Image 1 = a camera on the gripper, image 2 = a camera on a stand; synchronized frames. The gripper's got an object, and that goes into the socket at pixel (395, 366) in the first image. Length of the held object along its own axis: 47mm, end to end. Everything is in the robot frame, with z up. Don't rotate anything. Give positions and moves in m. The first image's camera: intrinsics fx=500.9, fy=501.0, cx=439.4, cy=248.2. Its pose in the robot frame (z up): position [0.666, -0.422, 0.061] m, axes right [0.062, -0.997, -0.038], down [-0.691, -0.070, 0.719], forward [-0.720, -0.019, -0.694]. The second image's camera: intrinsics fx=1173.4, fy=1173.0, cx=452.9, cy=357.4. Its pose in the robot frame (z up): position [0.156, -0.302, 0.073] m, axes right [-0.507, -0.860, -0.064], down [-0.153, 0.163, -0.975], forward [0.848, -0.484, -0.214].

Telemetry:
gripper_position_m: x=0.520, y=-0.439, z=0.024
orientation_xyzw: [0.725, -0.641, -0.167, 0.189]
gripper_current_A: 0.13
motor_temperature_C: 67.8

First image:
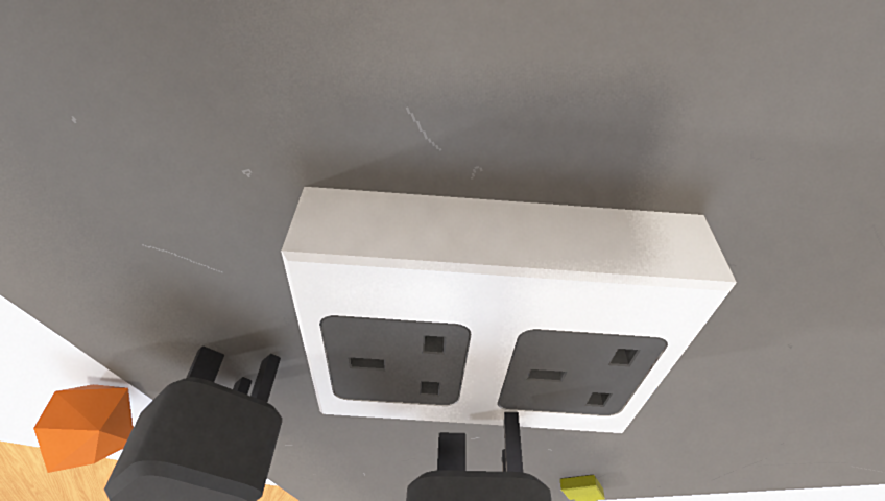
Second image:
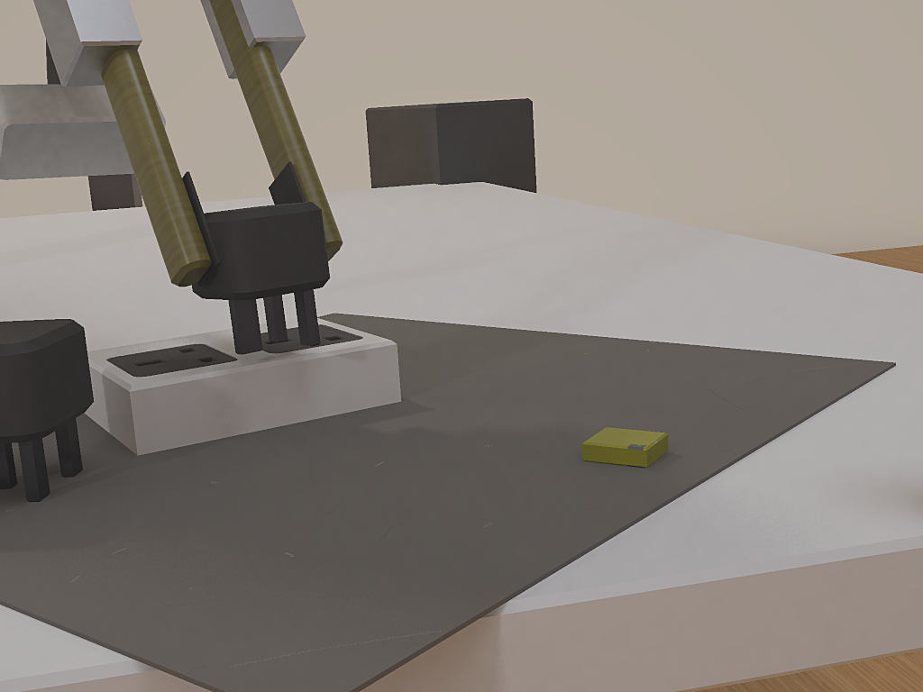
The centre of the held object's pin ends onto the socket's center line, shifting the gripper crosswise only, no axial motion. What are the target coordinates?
x=0.550, y=-0.414, z=0.024
